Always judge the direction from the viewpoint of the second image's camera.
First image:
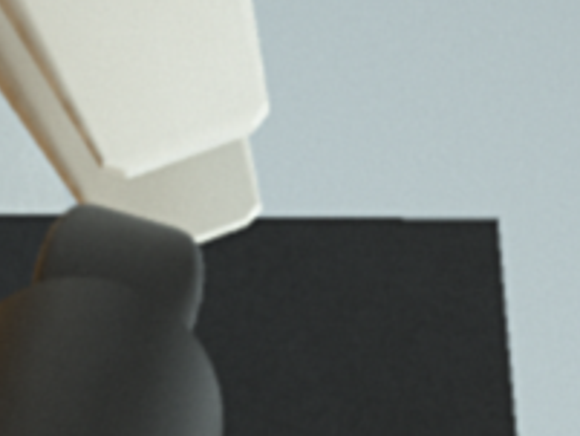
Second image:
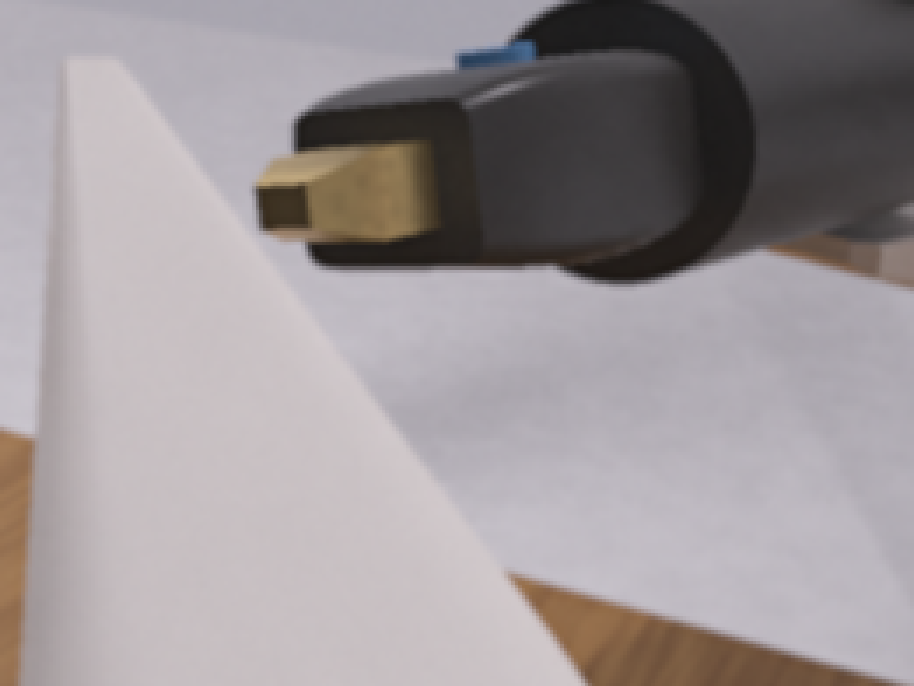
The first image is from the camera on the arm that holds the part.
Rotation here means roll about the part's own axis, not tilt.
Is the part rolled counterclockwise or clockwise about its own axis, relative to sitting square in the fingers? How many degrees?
Counterclockwise, 16°
